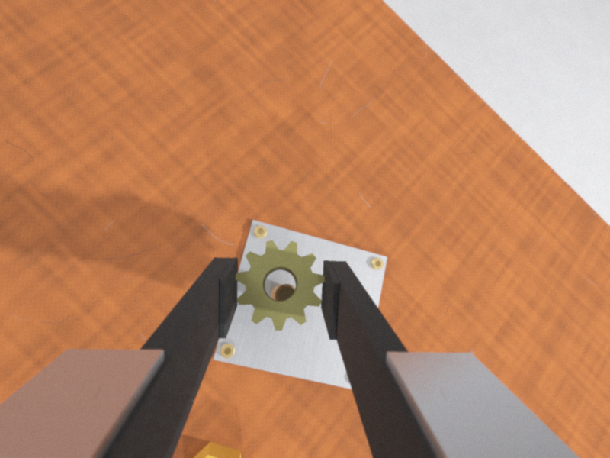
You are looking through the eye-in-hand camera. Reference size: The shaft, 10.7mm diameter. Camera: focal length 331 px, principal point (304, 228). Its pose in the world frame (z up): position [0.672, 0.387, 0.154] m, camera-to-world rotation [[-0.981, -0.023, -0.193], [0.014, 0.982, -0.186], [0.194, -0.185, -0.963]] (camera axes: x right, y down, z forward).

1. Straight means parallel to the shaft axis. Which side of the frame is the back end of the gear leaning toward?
Left
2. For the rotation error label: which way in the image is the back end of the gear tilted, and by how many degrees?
Left, 7°
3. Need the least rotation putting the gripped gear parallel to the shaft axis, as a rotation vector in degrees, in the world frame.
[-1, -7, 0]
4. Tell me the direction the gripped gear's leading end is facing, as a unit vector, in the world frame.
[-0.12, 0.01, -0.99]
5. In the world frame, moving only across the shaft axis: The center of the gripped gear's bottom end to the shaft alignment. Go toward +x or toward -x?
-x
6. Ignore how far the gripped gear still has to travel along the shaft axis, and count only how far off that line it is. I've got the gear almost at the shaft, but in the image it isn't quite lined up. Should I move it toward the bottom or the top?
bottom
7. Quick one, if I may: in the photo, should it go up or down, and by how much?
Down, 4.6 mm
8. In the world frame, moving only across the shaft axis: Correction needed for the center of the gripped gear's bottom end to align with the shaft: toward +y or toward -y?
+y
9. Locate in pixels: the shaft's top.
(287, 295)
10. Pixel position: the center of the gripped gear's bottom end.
(280, 285)
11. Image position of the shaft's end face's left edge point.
(277, 295)
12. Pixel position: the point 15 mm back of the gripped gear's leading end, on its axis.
(280, 284)
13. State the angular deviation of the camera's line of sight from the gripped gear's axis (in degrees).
2°
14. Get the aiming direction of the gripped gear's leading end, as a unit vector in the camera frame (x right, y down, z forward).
[-0.07, 0.20, 0.98]
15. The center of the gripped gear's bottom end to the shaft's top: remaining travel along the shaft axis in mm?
Can't tell exactly when looking along the axis: about 0 to 11 mm. A look from the side would settle it.
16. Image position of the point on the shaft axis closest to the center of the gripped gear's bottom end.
(287, 295)
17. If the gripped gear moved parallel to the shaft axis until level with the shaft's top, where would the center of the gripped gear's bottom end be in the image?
(279, 285)
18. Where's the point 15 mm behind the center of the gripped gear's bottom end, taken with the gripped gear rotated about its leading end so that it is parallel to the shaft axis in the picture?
(284, 284)
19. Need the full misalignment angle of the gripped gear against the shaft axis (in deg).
7°
